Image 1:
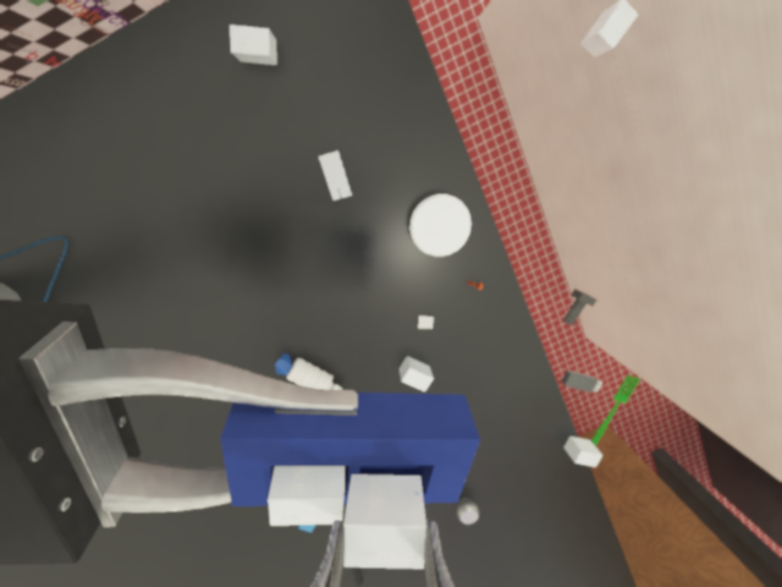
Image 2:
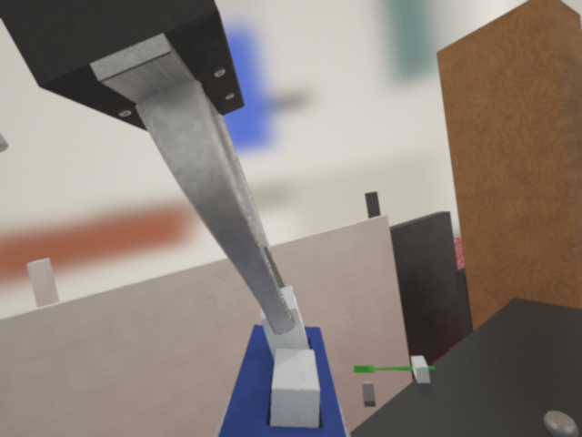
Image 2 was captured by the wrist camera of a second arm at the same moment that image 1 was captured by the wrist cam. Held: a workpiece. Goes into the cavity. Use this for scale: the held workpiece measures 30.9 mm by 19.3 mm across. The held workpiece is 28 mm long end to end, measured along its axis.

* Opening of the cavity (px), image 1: (394, 480)
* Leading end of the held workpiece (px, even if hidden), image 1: (385, 492)
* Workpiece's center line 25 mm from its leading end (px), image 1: (384, 540)
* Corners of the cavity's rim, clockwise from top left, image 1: (360, 465), (434, 465), (426, 494), (356, 495)
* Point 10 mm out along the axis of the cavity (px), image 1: (396, 501)
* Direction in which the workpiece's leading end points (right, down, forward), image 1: [0.00, -0.21, 0.98]
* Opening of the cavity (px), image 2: (293, 351)
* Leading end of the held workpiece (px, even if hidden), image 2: (291, 343)
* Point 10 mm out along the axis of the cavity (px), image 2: (294, 334)
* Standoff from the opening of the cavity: 7 mm
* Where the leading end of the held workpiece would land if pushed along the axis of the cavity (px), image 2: (290, 355)
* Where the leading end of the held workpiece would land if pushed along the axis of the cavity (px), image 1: (384, 478)
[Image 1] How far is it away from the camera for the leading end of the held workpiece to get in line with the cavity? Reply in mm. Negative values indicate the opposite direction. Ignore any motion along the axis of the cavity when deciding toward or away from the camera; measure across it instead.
3
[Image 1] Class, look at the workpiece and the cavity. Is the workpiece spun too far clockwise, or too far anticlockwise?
anticlockwise
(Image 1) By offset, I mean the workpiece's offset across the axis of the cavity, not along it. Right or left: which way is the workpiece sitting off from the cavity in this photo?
left
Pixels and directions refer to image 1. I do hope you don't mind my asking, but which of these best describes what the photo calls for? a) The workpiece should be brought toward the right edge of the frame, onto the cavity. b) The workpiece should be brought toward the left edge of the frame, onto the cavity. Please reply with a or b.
a
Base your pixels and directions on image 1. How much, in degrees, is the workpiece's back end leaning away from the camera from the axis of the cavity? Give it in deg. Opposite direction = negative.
-19
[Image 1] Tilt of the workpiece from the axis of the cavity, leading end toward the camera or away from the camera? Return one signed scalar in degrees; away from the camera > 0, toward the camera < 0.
19
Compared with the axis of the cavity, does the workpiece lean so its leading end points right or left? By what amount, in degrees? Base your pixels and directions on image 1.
Right, 4°
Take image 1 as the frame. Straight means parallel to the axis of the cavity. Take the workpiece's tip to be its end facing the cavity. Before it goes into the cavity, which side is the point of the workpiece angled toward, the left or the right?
It's angled toward the right.
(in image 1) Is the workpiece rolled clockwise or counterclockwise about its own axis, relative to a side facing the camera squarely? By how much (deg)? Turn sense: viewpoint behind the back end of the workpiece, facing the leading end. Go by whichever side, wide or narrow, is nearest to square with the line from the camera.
0°
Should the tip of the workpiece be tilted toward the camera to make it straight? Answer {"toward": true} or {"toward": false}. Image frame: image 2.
{"toward": true}
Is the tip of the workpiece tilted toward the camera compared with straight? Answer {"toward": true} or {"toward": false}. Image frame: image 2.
{"toward": false}
